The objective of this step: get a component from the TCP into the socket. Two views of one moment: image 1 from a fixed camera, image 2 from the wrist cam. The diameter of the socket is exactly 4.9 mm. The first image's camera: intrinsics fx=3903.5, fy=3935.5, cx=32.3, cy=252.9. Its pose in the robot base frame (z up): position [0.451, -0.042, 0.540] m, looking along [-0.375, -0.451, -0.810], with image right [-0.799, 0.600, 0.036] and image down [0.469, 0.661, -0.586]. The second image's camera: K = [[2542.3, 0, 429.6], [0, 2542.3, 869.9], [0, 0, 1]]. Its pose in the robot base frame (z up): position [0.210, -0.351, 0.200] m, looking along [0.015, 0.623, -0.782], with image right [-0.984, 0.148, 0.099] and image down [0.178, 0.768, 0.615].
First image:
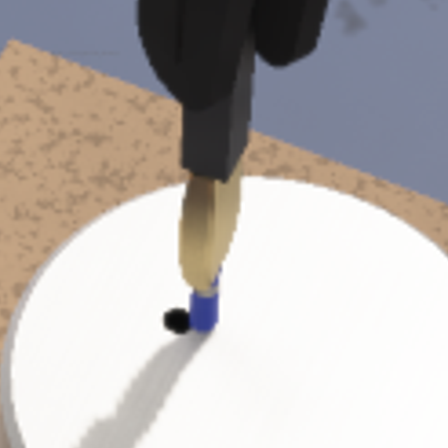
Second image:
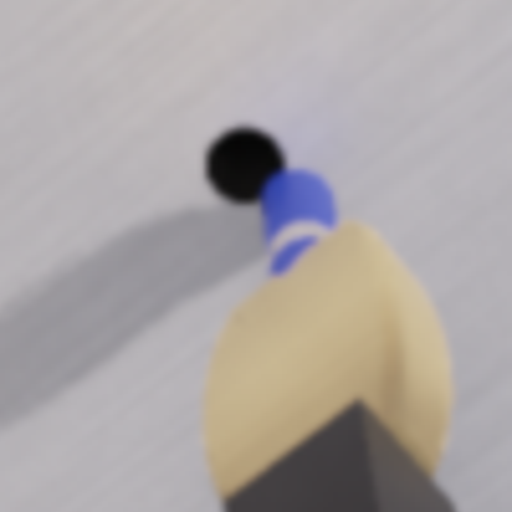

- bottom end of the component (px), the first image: (203, 321)
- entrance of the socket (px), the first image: (178, 320)
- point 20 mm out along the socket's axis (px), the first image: (187, 242)
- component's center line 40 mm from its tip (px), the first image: (214, 151)
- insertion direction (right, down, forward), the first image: [-0.04, 0.59, 0.81]
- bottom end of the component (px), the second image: (298, 203)
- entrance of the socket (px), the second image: (245, 165)
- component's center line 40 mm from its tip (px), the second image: (340, 510)
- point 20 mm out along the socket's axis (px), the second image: (260, 315)
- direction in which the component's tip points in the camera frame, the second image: [-0.09, -0.57, 0.81]
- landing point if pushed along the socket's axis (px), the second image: (297, 199)
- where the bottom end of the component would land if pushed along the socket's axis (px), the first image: (202, 324)
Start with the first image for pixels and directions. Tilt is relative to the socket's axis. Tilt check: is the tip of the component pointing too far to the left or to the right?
right
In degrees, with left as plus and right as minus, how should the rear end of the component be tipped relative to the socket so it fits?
-2°
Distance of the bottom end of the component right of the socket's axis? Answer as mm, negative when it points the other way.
3.8
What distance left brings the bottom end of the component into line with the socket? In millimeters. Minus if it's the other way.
3.8
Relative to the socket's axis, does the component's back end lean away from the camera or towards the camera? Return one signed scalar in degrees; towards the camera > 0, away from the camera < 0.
-2
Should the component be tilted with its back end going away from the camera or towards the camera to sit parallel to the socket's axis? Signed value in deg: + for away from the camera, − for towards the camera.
-2
